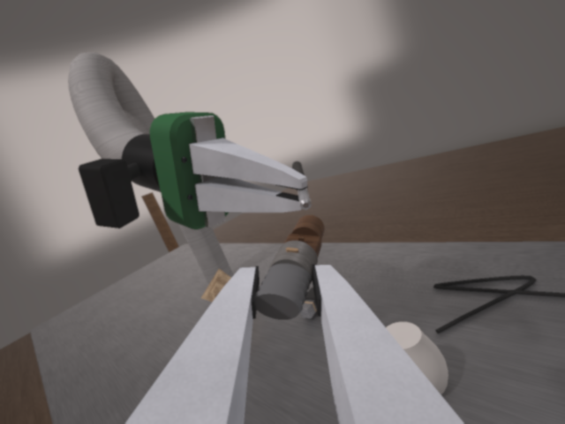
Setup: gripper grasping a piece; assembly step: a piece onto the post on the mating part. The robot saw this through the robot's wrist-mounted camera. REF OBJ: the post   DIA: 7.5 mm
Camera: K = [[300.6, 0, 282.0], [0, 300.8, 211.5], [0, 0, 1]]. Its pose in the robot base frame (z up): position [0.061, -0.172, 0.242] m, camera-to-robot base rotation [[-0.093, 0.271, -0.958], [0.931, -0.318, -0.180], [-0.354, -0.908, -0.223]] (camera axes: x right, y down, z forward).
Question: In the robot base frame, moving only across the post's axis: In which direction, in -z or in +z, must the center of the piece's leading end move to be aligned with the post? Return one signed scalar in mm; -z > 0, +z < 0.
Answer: -3.6
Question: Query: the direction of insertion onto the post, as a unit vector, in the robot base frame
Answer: [-0.99, -0.06, 0.14]
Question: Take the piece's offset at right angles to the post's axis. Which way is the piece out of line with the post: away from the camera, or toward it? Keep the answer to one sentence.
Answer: It is out of line away from the camera.
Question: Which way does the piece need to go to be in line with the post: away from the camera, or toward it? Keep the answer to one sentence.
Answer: It needs to go toward the camera.
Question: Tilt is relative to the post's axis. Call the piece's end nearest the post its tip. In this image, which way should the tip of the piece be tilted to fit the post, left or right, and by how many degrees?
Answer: Left, 16 degrees
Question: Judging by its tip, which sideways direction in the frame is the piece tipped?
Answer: Right
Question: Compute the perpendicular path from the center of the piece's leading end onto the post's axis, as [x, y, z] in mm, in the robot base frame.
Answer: [0.5, 0.7, 3.6]
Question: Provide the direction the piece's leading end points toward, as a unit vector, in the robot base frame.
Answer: [-0.97, 0.22, 0.06]
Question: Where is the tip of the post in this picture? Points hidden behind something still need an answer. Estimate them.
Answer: (305, 205)
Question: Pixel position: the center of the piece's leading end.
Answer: (310, 227)
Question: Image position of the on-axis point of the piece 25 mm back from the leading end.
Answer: (301, 249)
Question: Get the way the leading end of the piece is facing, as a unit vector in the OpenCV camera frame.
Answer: [0.27, -0.38, 0.88]
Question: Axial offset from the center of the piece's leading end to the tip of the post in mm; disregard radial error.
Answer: 26.2 mm
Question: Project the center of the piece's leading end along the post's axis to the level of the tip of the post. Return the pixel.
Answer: (306, 210)
